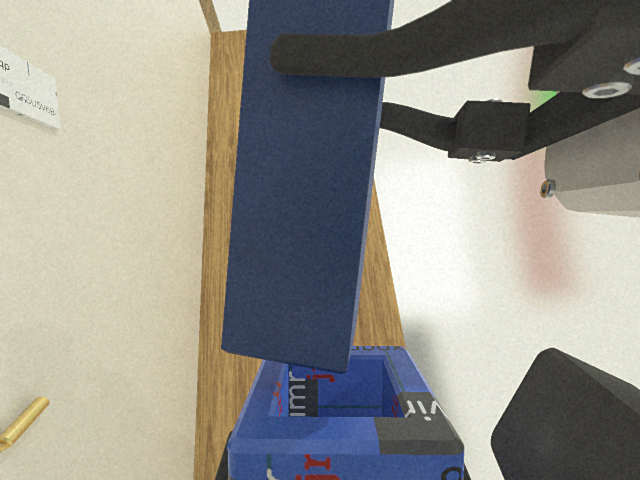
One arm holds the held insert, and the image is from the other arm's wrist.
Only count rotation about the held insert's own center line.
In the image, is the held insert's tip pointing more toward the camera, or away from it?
Away
